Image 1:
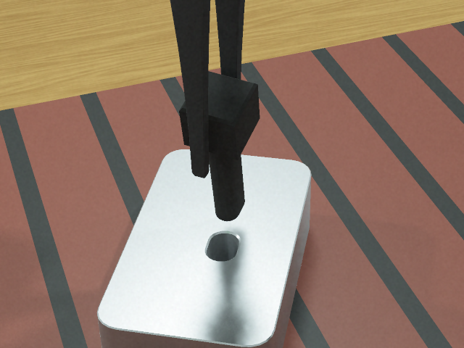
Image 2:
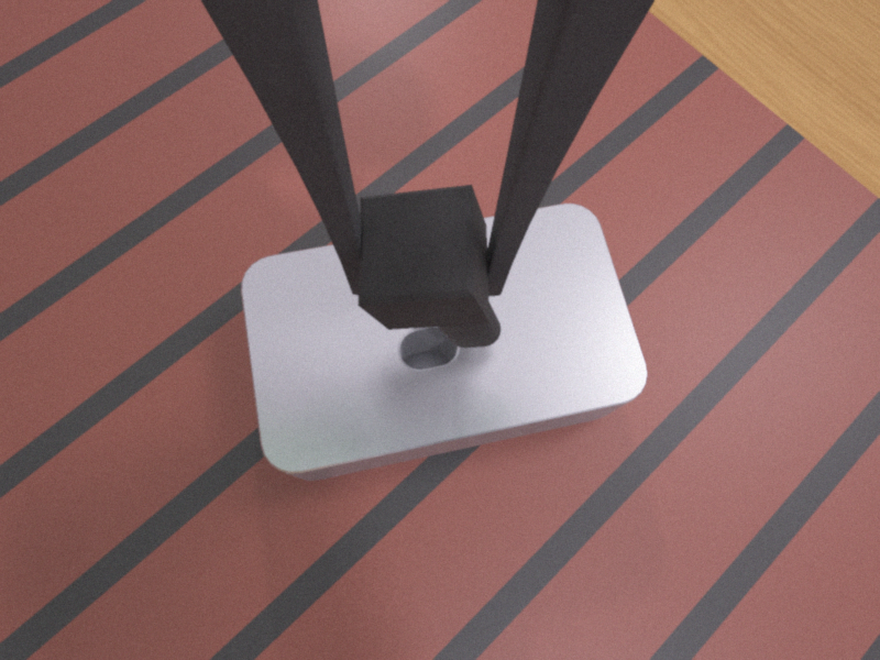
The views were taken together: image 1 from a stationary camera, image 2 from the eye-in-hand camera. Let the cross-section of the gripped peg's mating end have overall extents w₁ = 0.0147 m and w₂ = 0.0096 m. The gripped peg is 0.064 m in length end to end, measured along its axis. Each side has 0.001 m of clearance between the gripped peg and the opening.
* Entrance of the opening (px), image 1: [223, 245]
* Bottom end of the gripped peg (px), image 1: [230, 206]
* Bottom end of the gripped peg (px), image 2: [474, 330]
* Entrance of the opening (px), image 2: [428, 347]
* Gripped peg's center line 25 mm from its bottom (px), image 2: [456, 304]
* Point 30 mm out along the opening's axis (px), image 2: [430, 312]
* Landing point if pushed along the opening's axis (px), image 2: [471, 340]
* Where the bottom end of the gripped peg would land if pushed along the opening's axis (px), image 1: [230, 225]

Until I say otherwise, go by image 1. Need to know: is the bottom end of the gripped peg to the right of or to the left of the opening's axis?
Right

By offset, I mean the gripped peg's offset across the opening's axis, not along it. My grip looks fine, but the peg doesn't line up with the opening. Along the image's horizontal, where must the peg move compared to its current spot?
To the left of it.

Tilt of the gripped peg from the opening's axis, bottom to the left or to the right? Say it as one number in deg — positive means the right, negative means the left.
2.8

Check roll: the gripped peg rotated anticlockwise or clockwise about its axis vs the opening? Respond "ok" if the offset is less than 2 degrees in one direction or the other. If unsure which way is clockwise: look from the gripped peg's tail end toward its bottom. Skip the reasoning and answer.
Clockwise

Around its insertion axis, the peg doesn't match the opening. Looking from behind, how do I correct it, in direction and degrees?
Counter-clockwise by 12.0°

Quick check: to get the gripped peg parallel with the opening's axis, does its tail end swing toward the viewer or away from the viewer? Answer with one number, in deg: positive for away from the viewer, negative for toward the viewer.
14.7

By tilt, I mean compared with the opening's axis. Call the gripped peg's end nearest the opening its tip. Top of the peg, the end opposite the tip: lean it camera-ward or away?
Away

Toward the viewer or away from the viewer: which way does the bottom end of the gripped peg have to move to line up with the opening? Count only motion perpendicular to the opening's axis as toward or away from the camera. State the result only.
Toward

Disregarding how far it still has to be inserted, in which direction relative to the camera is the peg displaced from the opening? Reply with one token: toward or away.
away
